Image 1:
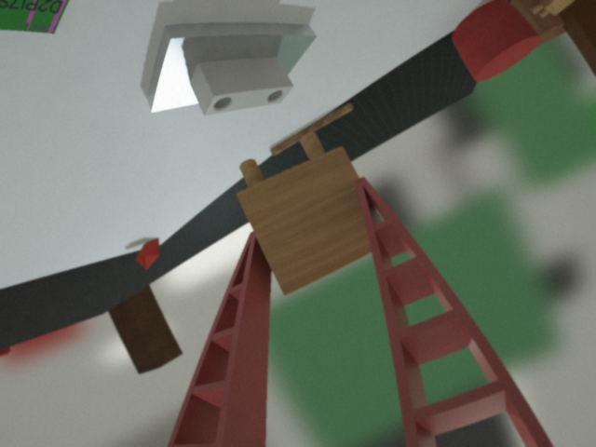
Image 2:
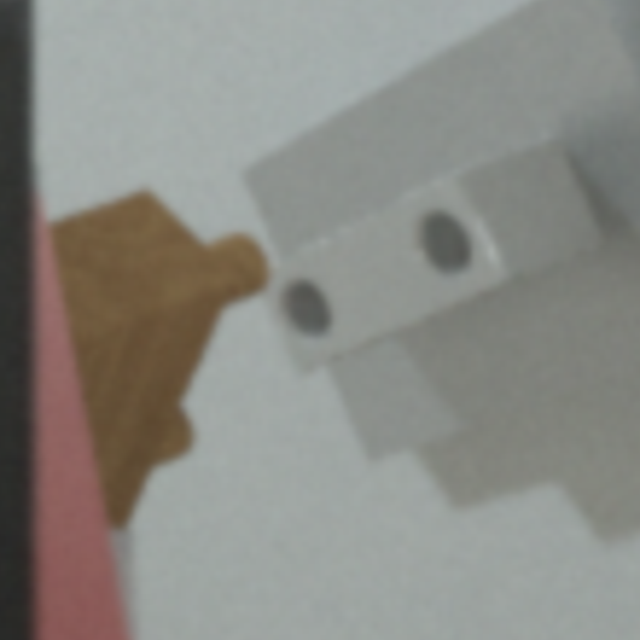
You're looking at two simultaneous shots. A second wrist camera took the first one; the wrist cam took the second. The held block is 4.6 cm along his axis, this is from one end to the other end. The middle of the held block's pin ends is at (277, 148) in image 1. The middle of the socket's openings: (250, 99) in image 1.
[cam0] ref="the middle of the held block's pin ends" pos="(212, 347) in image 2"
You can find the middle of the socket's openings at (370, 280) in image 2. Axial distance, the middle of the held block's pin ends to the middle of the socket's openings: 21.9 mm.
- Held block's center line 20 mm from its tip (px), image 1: (302, 199)
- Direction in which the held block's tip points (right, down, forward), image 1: [-0.44, -0.89, 0.11]
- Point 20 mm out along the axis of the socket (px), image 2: (226, 340)
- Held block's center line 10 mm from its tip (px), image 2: (134, 379)
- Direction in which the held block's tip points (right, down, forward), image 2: [0.77, -0.33, 0.55]
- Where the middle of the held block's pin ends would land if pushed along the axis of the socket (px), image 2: (371, 281)
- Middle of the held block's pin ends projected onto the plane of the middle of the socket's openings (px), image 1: (250, 99)
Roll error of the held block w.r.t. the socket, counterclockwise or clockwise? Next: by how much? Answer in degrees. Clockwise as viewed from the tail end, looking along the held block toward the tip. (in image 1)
29 degrees counterclockwise
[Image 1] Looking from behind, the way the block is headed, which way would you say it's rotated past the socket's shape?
Counterclockwise.
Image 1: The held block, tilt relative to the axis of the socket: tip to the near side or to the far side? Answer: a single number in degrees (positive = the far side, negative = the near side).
1
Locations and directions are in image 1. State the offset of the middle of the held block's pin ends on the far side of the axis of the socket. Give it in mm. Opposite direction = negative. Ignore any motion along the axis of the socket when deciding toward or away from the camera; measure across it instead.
-0.1
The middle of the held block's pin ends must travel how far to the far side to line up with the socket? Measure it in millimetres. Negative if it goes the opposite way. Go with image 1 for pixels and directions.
0.1
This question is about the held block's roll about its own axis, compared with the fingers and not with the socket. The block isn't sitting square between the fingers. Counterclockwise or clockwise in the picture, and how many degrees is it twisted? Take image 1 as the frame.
Clockwise, 26°
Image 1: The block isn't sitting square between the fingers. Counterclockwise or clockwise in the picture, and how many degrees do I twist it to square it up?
Counterclockwise, 26°
